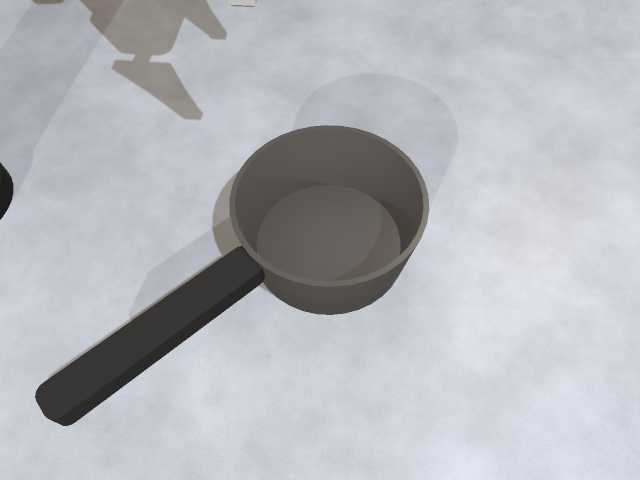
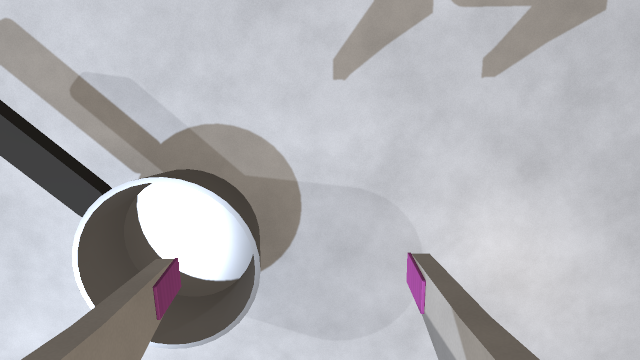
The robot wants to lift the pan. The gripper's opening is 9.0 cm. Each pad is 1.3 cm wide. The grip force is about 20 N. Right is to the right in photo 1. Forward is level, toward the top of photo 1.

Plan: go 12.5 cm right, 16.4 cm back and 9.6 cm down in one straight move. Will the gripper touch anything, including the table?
No.
